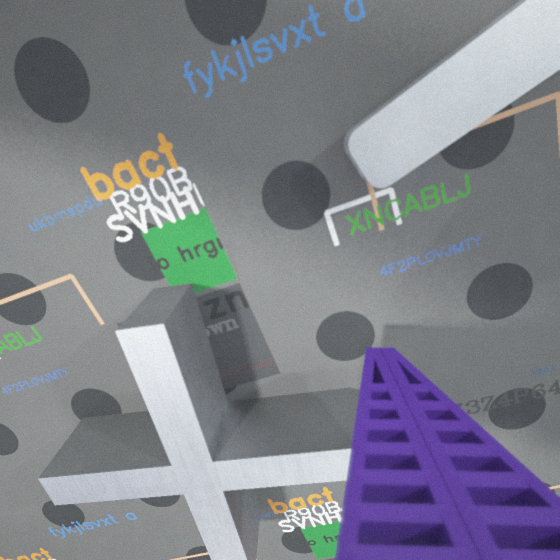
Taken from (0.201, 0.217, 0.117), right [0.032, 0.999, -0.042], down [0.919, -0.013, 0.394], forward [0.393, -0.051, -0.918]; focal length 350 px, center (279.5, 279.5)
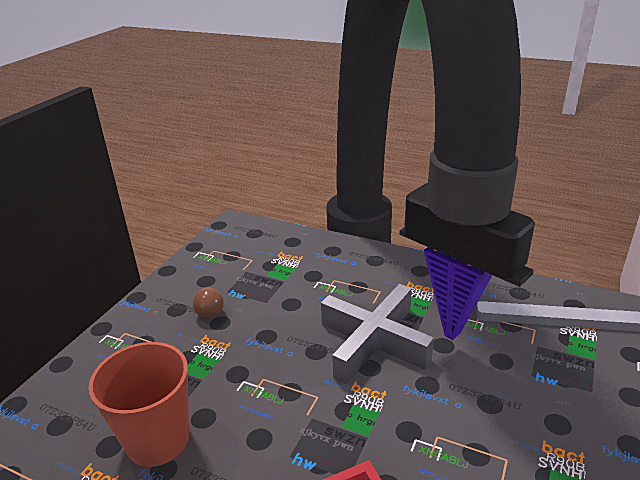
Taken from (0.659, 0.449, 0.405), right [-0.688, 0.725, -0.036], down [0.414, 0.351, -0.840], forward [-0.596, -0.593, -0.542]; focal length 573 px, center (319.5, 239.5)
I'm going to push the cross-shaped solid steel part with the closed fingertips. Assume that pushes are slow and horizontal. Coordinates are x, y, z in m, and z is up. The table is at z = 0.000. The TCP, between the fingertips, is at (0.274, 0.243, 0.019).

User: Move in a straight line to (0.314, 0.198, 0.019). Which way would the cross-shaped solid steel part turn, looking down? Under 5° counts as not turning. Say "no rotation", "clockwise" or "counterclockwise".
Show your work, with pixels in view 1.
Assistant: The push goes from (378, 364) to (251, 450).
In view 1, it goes mostly left.
The center of mass is at (207, 444). Projected to the push's height, it's at (204, 452).
The push's line passes below the center of mass.
Pushing left, below the center of mass, turns it clockwise.
Answer: clockwise

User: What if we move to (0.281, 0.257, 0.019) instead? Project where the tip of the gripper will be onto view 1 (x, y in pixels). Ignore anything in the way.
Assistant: (417, 381)

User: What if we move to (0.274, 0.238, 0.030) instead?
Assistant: (367, 386)
